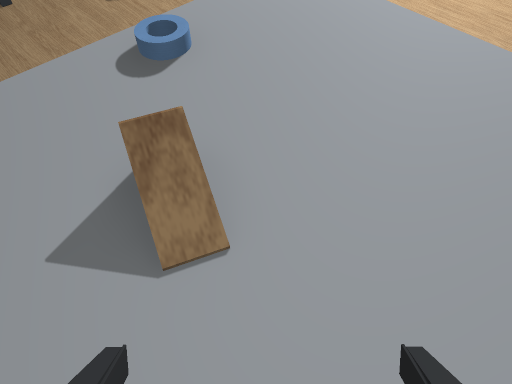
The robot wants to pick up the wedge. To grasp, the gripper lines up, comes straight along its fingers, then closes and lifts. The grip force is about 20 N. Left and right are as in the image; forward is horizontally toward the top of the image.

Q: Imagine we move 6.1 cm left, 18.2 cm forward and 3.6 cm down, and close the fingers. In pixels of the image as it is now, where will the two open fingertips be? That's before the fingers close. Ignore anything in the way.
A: (106, 99) and (236, 98)

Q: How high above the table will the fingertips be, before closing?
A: 5.4 cm

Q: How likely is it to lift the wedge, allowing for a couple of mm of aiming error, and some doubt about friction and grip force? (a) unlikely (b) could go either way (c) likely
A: a
